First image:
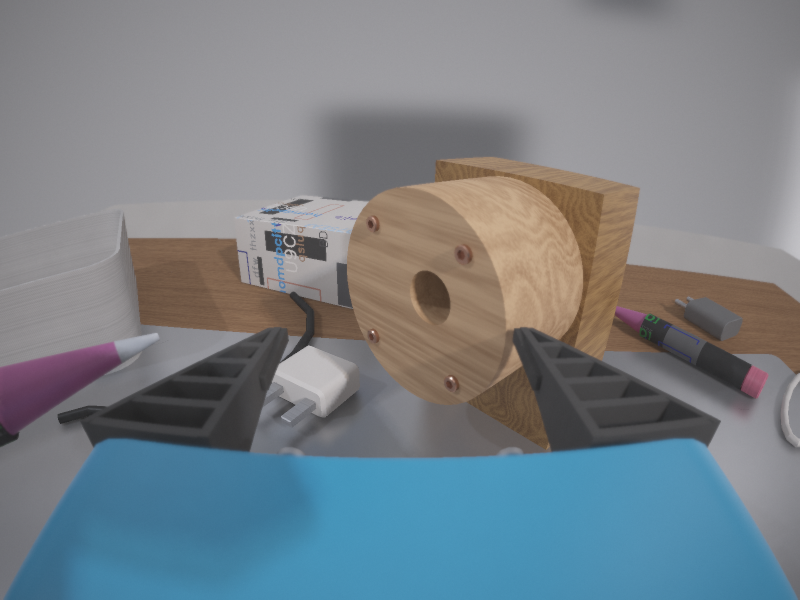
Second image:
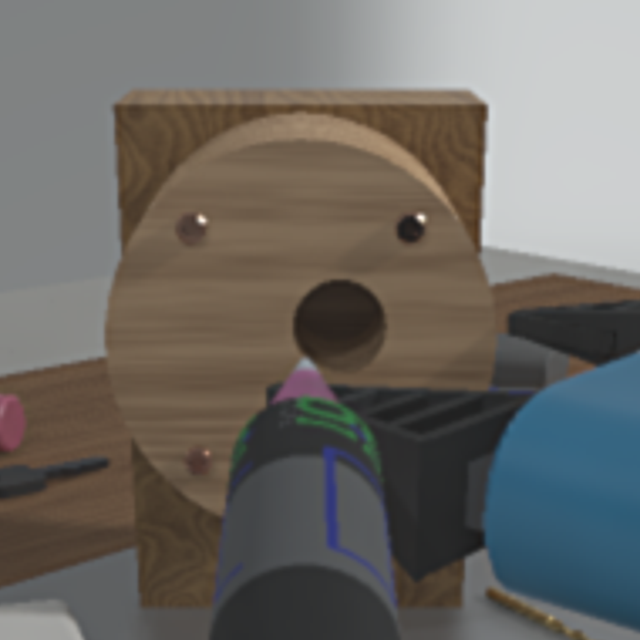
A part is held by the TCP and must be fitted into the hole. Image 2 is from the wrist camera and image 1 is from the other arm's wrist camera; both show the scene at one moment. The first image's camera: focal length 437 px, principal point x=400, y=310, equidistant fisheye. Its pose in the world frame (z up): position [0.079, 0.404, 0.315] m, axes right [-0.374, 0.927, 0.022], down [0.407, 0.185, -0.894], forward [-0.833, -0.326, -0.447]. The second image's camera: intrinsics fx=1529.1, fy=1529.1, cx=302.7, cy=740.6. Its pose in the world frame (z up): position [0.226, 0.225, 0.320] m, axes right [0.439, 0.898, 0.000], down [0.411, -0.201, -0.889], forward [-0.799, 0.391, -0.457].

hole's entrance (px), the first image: x=429, y=298
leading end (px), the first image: x=158, y=336
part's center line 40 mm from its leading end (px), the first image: x=11, y=397
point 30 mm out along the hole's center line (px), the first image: x=355, y=326
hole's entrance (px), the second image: x=339, y=327
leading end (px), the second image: x=305, y=364
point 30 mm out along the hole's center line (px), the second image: x=343, y=363
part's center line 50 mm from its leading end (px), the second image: x=305, y=490
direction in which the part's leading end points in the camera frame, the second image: [0.00, -0.51, 0.86]
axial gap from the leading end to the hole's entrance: 83 mm
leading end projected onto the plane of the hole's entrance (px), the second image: x=304, y=262
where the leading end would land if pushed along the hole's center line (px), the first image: x=416, y=256
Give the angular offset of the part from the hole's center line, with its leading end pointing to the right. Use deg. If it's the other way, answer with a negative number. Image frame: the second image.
0
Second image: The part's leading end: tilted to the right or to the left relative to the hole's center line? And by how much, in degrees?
0 degrees
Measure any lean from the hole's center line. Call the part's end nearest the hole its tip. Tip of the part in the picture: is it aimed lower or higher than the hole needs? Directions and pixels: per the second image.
higher
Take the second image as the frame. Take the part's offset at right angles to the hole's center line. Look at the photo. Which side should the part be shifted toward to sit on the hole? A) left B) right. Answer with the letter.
B
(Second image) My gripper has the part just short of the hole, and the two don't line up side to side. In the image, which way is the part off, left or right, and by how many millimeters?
Left, 7 mm
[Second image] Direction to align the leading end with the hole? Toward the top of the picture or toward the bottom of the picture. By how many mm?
down, 13 mm
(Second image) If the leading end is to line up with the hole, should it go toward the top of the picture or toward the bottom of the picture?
down
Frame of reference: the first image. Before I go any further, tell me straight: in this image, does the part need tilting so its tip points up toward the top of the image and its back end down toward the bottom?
No
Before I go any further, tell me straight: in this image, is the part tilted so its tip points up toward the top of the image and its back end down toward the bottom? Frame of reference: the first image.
Yes
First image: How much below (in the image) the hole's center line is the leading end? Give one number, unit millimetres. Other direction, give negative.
-14
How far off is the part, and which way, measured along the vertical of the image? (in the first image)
14 mm toward the top
